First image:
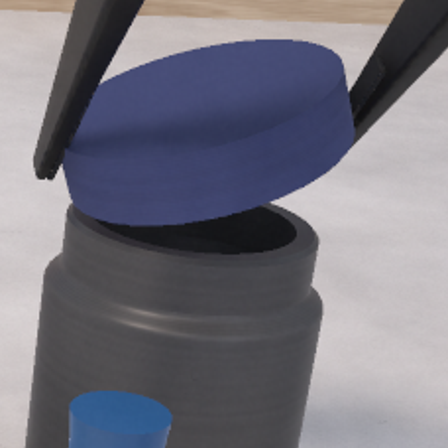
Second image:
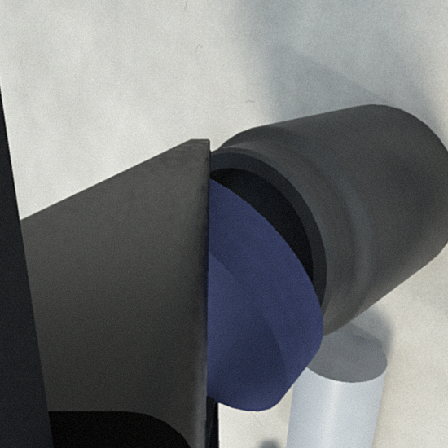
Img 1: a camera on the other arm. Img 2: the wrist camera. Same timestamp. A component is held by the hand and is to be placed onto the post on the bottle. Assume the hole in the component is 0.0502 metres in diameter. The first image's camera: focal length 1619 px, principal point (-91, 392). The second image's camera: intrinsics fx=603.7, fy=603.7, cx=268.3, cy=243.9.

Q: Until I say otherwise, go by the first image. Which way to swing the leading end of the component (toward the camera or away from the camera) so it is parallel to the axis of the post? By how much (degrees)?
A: toward, 8°

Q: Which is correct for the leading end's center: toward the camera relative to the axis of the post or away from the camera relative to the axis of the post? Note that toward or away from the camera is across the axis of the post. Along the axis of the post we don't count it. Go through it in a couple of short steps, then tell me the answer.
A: The first image: leading end at (209, 160), post at (192, 219)
The second image: leading end at (215, 274), post at (240, 253)
Let g be the gap along the axis, d the offset away from the first image's camera, and s the offset to the right in the first image
s ≈ 1.5 mm
In the first image it looks 11.2 mm out along the axis: 0.96 g + 0.29 d = 11.2
In the second image it looks 2.0 mm across the axis (down is positive): -0.84 d - 0.54 s = 2.0
Solving: g = 12.7 mm, d = -3.3 mm
Answer: toward

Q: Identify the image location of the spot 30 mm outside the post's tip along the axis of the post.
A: (215, 65)

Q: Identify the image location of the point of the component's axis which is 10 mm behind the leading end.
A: (198, 111)

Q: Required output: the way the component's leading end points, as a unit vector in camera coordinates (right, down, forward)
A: [0.28, 0.85, 0.45]

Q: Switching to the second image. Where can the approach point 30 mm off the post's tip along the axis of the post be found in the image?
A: (142, 297)

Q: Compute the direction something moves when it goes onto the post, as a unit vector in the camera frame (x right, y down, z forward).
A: [0.60, -0.27, 0.75]

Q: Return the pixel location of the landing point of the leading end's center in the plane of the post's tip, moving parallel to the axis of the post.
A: (252, 257)

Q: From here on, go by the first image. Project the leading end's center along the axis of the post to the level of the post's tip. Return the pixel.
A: (199, 225)
